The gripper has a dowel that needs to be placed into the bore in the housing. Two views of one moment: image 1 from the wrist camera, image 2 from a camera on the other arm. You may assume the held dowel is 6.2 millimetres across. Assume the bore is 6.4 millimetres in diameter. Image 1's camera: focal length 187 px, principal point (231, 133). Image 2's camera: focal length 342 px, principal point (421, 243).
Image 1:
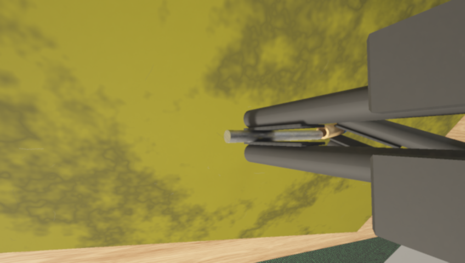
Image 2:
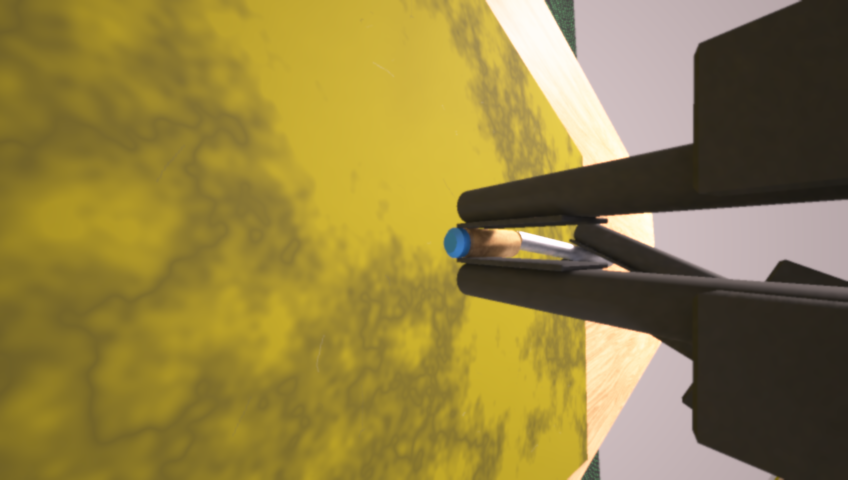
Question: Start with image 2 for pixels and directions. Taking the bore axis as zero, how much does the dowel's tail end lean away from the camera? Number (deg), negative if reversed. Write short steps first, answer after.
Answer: Tip at (514, 239)
50 mm back along its center line: (584, 255)
If it were straight, that would be at (591, 241)
The difference has a component of 6.1 px away from the camera
At about 2.26 px/mm, that's 6.1 / 2.26 = 2.7 mm
Its tail end leans asin(2.7 / 50) = 3° that way, so its tip points toward the camera
=> +3
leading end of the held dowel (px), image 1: (318, 134)
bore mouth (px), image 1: (322, 132)
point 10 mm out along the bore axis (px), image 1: (313, 134)
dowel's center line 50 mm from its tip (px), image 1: (263, 135)
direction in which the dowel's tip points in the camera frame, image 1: [0.85, -0.01, 0.53]
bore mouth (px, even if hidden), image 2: (510, 243)
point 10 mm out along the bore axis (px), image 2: (528, 244)
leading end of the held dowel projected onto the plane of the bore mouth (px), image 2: (509, 239)
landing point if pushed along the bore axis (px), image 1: (321, 134)
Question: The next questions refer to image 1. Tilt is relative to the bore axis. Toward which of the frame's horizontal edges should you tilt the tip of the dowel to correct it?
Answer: Toward the top edge
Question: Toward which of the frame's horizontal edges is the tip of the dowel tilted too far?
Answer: Toward the bottom edge
